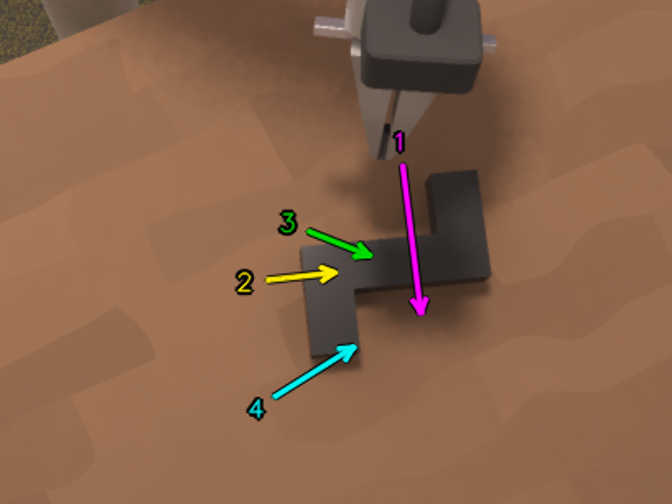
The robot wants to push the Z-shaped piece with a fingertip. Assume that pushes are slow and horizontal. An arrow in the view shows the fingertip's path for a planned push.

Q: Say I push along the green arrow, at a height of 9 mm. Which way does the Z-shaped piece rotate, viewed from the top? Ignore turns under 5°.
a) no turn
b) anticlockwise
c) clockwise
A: b
